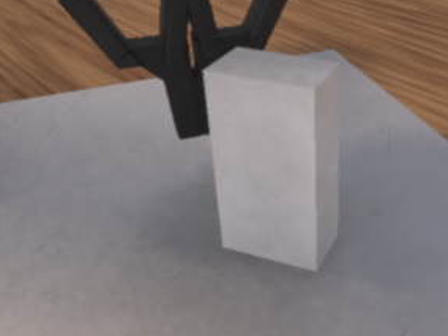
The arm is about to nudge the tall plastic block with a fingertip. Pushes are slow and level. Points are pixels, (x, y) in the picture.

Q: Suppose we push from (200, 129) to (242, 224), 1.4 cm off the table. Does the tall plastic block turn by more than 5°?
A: Yes
